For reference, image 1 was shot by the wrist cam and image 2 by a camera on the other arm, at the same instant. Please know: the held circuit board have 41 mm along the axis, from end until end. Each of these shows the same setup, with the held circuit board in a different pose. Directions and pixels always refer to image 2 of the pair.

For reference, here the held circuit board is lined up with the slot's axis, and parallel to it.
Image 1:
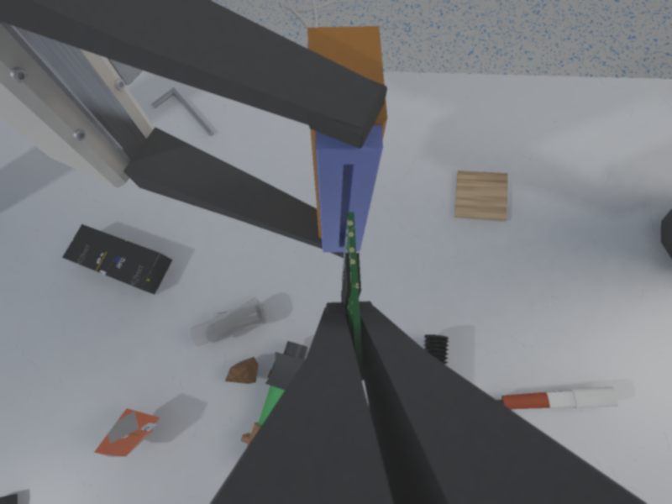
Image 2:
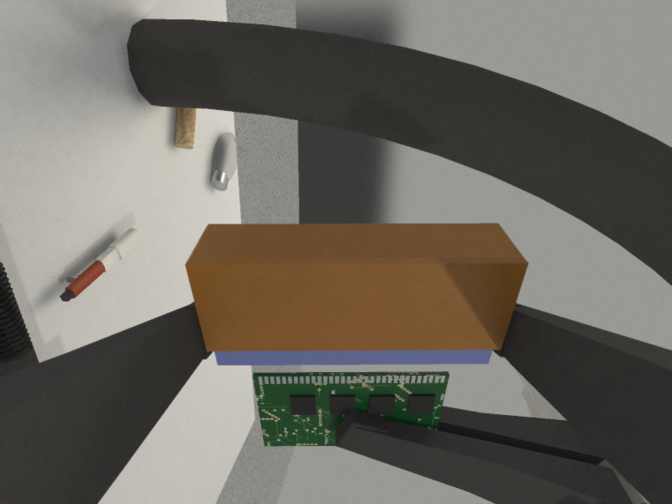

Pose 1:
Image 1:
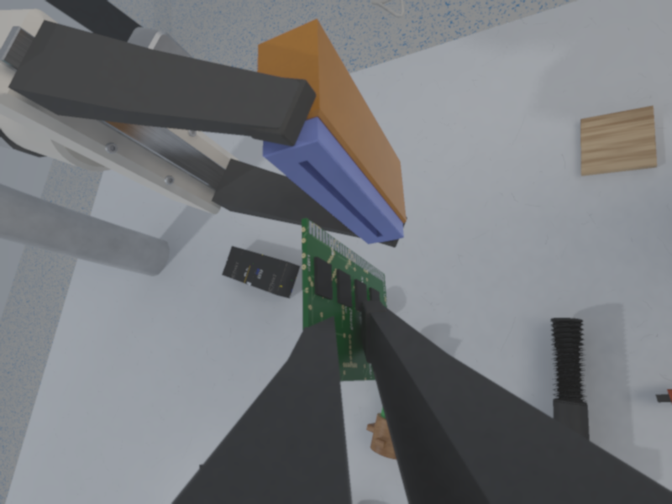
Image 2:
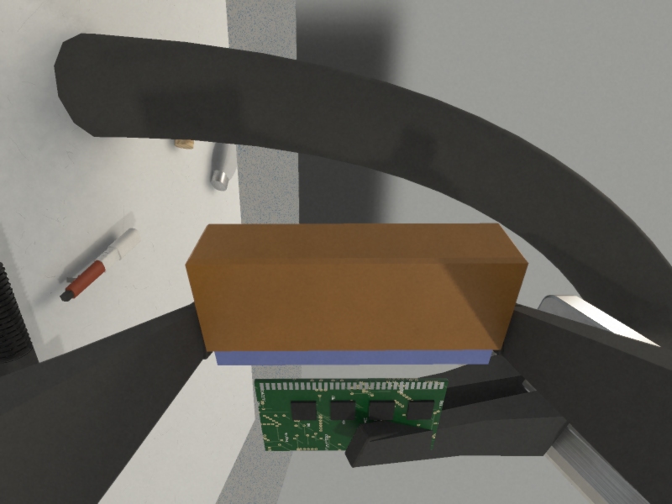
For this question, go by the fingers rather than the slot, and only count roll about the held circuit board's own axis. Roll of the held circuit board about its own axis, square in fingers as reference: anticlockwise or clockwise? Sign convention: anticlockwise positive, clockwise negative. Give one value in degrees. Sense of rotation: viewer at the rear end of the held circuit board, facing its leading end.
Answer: 25

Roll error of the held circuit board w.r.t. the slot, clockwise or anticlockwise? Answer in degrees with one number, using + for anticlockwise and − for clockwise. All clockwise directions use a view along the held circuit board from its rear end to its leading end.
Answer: 0

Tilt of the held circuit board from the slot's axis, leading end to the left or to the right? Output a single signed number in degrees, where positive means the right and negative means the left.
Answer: 0
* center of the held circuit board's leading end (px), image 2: (351, 379)
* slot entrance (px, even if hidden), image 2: (352, 345)
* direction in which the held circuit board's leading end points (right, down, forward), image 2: [0.00, -0.84, -0.54]

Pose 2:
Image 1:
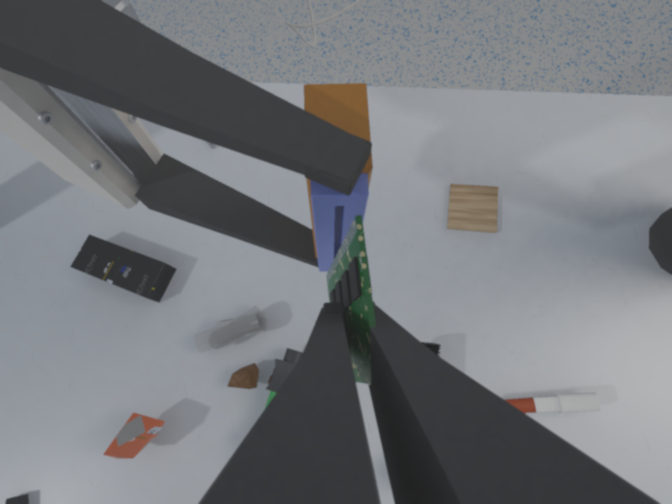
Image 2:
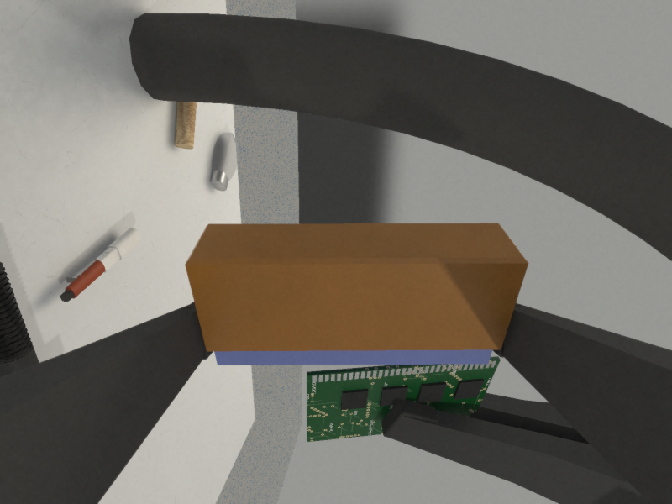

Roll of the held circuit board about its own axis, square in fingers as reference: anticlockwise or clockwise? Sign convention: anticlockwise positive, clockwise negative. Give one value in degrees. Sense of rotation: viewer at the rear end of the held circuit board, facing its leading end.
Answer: -7

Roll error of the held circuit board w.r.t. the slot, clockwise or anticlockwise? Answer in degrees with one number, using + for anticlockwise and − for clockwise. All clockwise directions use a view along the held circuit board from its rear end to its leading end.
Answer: -7

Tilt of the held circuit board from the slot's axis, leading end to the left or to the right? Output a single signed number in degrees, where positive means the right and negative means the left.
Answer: 3
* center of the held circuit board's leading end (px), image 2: (406, 365)
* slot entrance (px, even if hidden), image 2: (352, 345)
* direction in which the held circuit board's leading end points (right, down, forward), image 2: [0.04, -0.81, -0.59]

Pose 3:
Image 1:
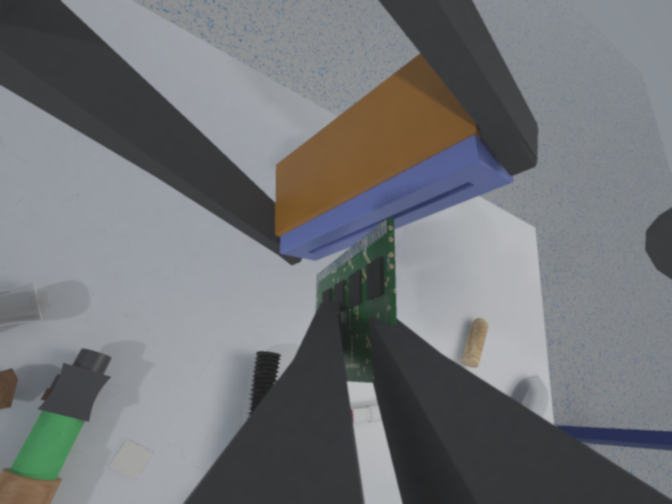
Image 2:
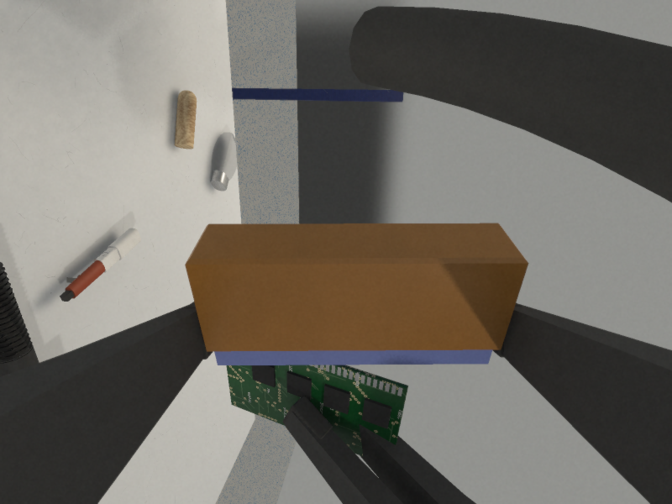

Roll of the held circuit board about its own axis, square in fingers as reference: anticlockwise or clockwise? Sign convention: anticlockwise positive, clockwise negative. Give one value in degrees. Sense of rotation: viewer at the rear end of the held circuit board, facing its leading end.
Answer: -18

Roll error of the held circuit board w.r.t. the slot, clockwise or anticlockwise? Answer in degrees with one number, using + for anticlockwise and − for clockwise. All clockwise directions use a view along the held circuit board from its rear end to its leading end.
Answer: 22

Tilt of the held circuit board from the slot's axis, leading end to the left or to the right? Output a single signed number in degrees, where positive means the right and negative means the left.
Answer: 3
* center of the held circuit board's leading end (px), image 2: (308, 354)
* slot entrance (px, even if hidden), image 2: (352, 345)
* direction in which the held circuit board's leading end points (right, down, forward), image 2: [0.05, -0.86, -0.51]

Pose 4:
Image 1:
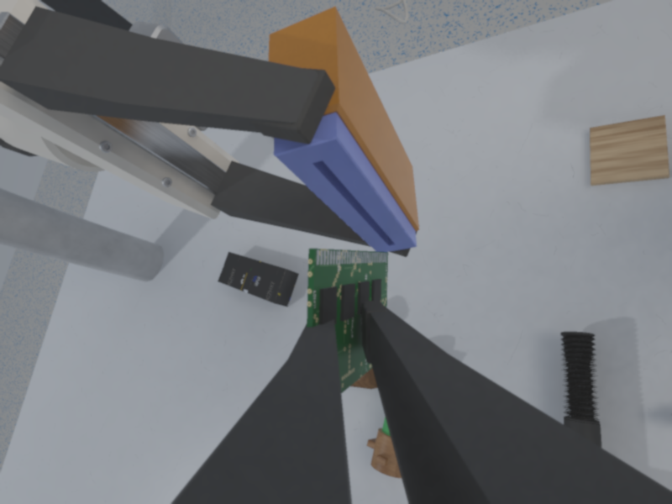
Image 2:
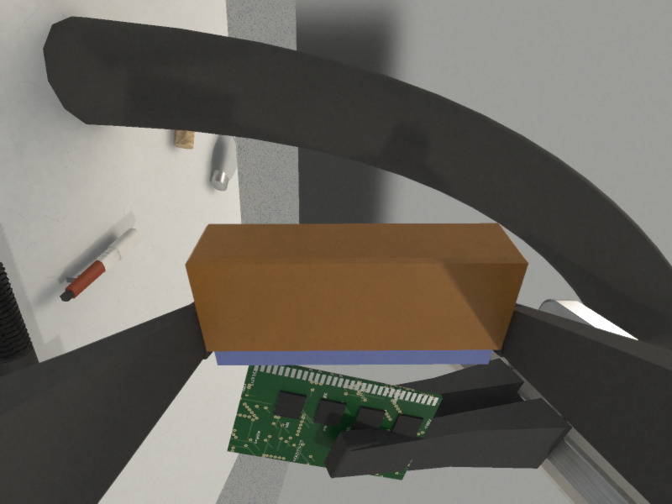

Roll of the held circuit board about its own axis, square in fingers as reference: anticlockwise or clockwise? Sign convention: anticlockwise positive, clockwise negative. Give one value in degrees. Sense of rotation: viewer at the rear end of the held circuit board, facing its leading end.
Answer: 24

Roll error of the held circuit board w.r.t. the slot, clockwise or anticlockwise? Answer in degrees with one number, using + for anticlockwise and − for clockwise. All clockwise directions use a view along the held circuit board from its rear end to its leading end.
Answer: -1

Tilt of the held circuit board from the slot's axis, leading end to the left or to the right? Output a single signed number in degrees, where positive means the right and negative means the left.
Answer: 16
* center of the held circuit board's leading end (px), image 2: (350, 377)
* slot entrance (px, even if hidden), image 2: (352, 345)
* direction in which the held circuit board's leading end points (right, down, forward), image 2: [0.28, -0.89, -0.35]
